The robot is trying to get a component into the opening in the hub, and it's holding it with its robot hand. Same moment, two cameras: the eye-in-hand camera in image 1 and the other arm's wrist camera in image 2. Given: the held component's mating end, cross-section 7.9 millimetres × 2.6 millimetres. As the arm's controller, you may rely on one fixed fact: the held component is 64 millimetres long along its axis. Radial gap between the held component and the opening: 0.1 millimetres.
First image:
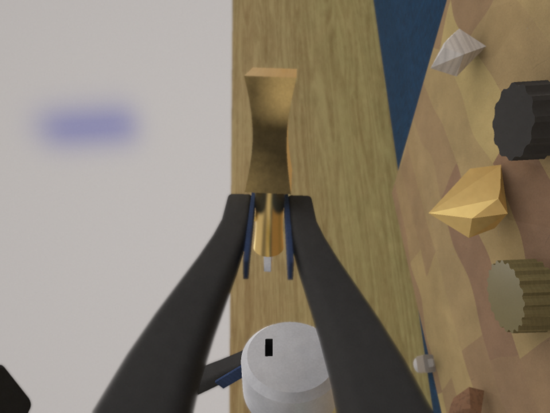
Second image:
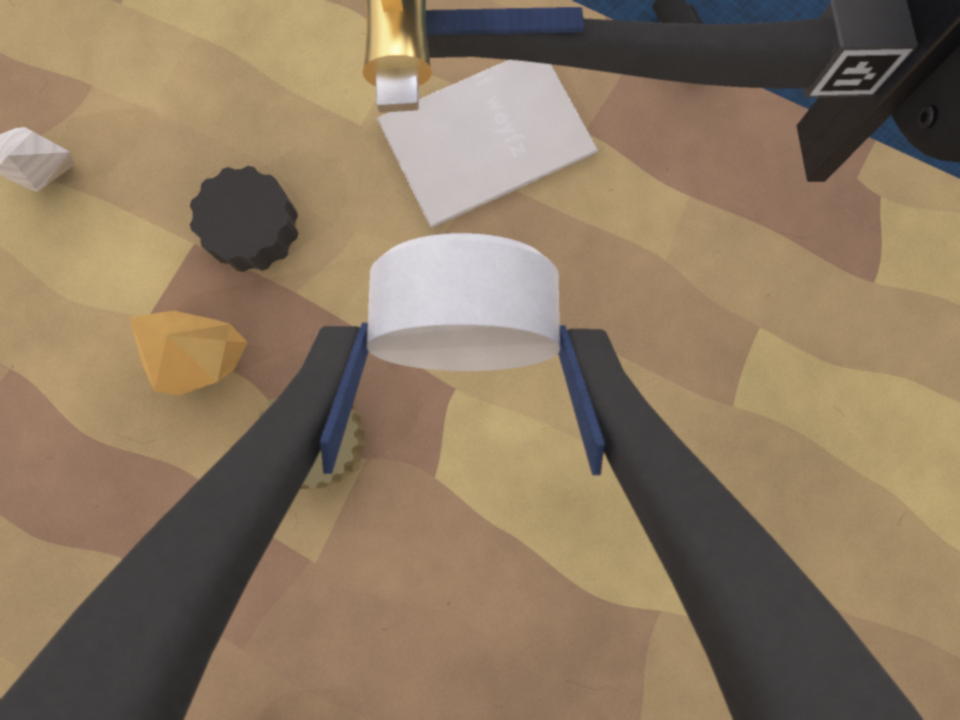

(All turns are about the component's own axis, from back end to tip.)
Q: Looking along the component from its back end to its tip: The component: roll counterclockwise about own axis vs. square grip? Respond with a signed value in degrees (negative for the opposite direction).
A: -3
